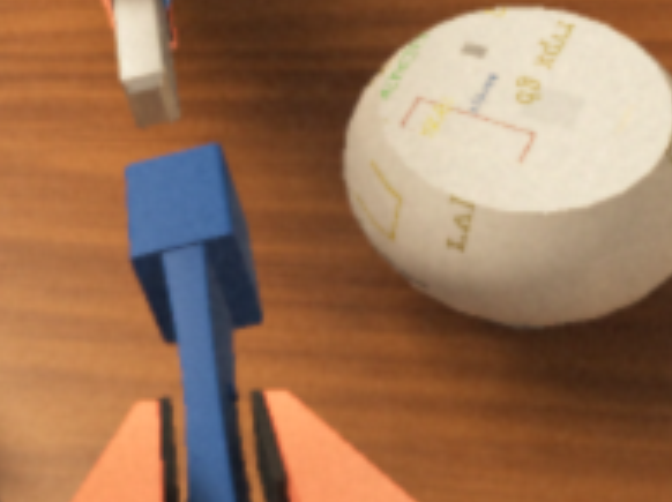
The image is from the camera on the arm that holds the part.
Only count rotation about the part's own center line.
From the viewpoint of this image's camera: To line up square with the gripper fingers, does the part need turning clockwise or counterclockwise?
Clockwise

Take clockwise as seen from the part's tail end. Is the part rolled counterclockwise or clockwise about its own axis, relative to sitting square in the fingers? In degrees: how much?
12 deg counterclockwise

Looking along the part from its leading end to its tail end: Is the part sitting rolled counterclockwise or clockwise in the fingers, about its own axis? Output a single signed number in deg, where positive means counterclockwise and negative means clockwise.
-12
